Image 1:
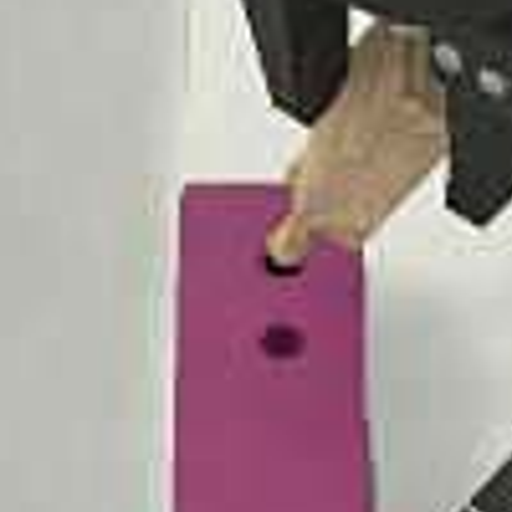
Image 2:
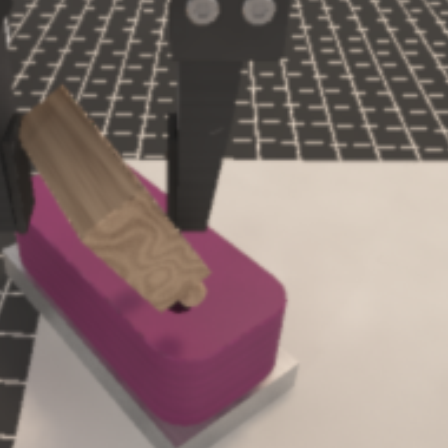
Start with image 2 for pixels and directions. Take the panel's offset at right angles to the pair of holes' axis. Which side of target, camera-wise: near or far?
Near.

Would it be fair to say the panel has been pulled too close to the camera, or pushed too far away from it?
pulled

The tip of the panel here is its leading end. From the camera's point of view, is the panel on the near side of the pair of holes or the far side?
The near side.

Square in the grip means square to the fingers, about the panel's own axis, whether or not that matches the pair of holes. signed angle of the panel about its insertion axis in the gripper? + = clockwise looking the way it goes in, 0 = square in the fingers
-32°

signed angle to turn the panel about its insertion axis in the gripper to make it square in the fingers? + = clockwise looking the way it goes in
+32°

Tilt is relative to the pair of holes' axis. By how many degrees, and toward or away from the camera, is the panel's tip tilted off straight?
22 degrees, away from the camera.

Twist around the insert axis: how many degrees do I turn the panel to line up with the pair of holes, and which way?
10°, counterclockwise

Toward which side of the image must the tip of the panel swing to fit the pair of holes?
Left

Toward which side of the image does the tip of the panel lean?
Right

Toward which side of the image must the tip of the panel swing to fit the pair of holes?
Left

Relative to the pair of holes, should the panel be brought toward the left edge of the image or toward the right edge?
It should be brought toward the left edge.

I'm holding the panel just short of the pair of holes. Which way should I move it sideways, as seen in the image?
Left.
